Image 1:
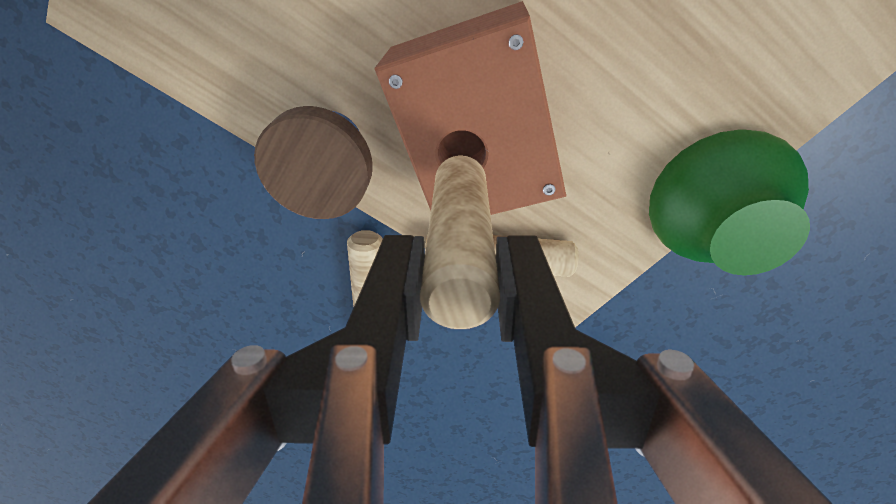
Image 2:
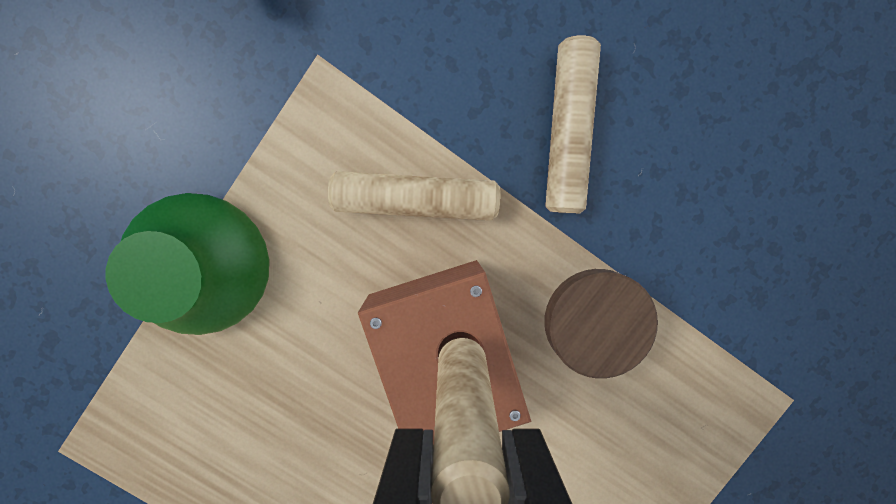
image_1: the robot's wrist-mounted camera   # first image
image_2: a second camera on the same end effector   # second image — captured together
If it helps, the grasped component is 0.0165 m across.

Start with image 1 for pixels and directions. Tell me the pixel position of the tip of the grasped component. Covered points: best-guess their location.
(460, 177)
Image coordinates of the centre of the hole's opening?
(461, 154)
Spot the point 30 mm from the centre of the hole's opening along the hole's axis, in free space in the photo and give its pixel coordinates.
(457, 196)
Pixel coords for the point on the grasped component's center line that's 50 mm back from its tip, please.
(460, 256)
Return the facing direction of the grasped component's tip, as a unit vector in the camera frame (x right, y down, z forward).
[0.03, -0.51, 0.86]
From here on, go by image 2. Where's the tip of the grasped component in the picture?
(462, 357)
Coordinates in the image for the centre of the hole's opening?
(460, 354)
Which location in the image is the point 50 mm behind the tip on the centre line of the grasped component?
(467, 446)
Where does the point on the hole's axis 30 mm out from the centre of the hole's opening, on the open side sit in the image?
(466, 387)
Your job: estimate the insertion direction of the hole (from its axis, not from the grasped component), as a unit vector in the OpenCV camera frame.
[-0.04, -0.13, 0.99]
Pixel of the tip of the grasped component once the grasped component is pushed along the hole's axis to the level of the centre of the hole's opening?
(459, 346)
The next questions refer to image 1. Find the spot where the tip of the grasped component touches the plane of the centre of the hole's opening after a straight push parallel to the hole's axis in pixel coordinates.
(462, 162)
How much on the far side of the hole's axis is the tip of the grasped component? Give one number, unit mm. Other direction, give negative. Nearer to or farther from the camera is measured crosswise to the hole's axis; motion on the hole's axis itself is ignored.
2.9
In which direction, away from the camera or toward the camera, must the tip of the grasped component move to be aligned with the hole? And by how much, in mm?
toward, 2.9 mm
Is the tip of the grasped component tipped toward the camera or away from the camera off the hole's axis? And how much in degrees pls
away, 5 deg
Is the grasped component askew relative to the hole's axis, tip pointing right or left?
left
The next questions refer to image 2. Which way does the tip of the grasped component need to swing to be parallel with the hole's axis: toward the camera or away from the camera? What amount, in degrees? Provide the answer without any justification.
away, 4 deg
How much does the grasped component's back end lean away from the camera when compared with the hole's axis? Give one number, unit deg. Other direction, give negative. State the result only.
4
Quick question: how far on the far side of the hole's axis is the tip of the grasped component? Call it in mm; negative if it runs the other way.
-2.9
